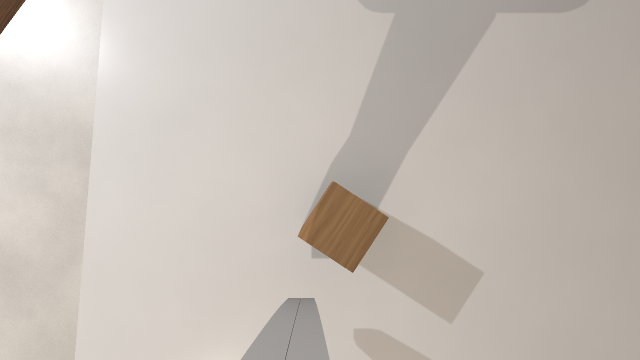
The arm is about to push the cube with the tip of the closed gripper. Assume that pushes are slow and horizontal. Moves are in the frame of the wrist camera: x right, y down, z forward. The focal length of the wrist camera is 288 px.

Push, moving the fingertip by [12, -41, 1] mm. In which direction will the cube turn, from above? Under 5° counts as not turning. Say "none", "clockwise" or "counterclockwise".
clockwise
